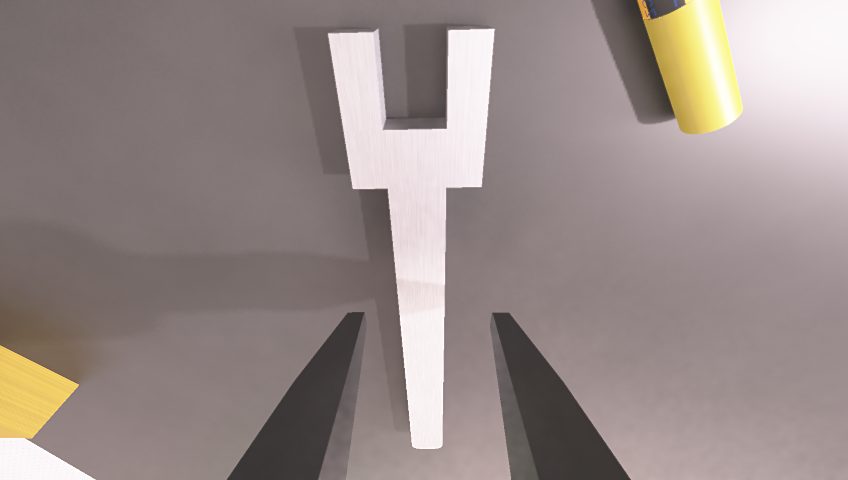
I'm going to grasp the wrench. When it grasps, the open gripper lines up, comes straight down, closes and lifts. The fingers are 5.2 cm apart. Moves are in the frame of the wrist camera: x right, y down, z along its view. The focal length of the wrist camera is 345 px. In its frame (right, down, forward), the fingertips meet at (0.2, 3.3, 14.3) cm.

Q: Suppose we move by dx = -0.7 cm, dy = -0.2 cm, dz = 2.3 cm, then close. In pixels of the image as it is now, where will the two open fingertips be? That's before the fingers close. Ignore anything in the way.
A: (360, 303) and (467, 303)

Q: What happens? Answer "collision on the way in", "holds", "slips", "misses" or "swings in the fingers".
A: holds

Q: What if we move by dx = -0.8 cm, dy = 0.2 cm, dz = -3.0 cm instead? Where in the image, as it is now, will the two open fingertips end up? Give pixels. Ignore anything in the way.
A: (325, 345) and (484, 346)
